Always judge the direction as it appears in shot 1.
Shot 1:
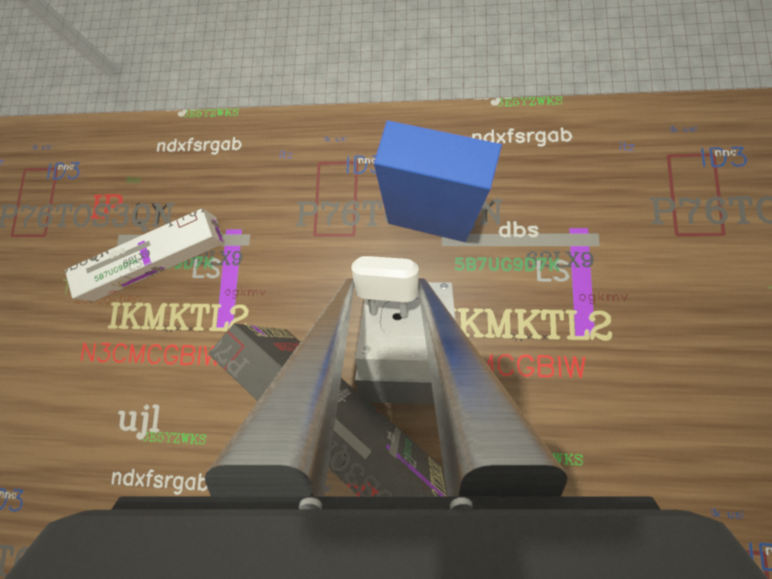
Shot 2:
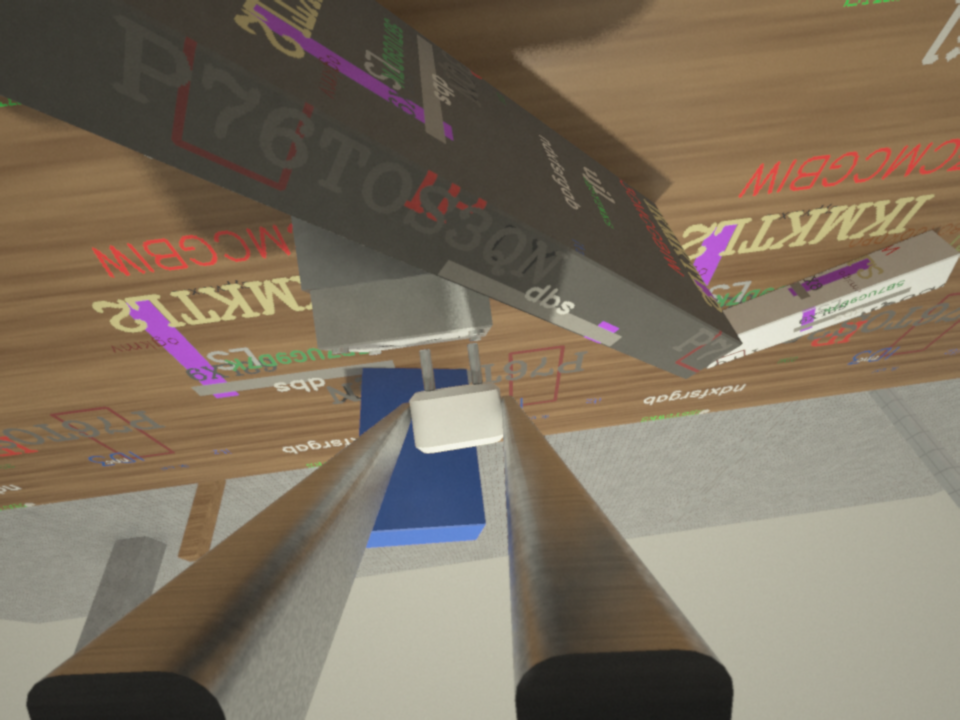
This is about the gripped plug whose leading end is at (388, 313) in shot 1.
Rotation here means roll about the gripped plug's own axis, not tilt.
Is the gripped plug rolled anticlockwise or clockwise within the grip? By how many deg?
clockwise, 10°
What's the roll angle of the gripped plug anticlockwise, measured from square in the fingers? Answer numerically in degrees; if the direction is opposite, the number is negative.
-10
